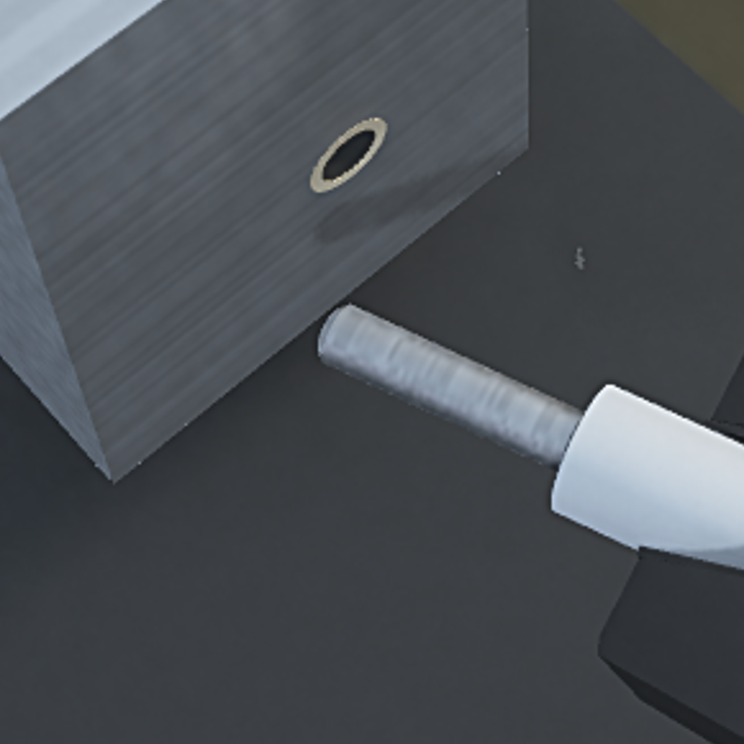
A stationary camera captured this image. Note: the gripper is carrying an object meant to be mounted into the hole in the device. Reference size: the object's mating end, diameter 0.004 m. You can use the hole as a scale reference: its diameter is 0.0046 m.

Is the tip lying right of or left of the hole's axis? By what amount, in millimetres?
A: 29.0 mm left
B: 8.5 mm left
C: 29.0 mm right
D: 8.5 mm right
B
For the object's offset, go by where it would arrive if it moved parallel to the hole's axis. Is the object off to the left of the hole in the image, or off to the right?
It's off to the left.
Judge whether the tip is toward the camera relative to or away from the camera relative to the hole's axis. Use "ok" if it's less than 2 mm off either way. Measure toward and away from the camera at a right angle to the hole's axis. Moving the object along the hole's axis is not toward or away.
Toward
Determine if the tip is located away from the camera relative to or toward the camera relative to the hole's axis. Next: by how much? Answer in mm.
Toward, 3.3 mm
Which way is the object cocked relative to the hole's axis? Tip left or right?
Left
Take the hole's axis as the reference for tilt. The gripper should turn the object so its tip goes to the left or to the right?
So the tip goes to the right.
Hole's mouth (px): x=348, y=155
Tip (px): x=328, y=329
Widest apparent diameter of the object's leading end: 45 px
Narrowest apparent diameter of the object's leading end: 12 px
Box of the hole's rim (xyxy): [321, 128, 375, 181]
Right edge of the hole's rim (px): x=374, y=130
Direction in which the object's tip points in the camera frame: [-0.91, -0.37, 0.20]
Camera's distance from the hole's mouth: 20.2 cm
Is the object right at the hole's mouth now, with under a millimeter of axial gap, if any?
No
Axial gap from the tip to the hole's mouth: 9.1 mm
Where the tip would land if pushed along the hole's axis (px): x=238, y=233
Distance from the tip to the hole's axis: 9.1 mm
